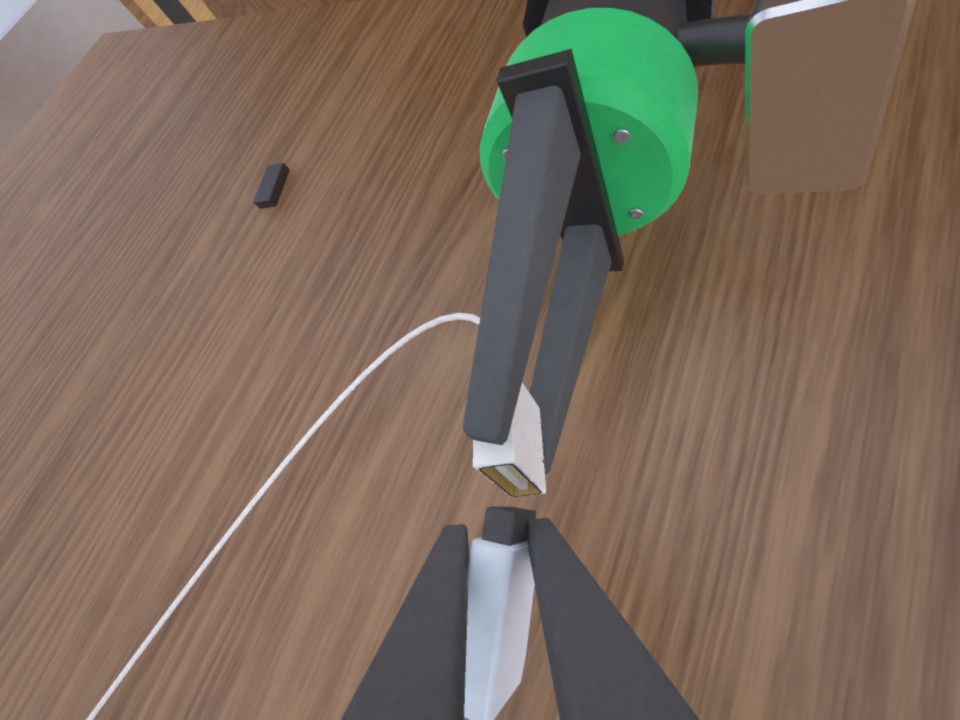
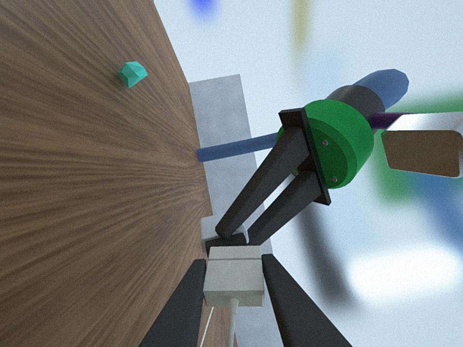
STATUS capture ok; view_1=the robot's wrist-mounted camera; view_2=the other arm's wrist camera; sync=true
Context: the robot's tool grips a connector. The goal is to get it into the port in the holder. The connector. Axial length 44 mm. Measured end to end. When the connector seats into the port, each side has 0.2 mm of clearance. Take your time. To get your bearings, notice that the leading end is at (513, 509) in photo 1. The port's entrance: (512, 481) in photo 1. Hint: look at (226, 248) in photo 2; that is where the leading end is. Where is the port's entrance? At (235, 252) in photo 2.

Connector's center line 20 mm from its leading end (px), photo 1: (502, 589)
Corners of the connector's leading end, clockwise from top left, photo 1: (485, 506), (512, 506), (537, 511), (514, 512)
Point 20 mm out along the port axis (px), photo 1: (515, 563)
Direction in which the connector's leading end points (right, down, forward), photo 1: [0.16, -0.95, 0.25]
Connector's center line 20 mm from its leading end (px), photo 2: (223, 233)
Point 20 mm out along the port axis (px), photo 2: (236, 228)
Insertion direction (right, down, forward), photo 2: [-0.05, 0.46, -0.89]
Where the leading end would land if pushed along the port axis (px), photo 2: (226, 255)
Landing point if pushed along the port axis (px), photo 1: (512, 488)

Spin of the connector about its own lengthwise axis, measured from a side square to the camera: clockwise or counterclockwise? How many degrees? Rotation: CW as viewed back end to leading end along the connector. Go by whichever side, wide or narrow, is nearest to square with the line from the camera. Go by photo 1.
15° counterclockwise

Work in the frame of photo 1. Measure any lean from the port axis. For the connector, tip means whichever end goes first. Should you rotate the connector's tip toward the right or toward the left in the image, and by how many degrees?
Toward the left, 11°

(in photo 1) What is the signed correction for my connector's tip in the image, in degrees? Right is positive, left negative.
-11°

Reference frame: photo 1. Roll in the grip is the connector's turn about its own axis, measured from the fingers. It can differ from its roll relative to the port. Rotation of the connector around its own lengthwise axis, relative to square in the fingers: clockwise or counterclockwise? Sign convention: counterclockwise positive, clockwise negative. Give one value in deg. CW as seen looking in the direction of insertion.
18

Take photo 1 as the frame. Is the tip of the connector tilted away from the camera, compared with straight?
No

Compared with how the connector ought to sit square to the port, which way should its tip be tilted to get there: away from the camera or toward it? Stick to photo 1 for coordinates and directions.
Away from the camera

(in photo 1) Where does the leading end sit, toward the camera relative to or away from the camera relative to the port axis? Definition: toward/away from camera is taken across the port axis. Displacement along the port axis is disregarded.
Away

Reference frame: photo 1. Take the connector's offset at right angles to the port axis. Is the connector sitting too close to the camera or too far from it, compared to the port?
Too far
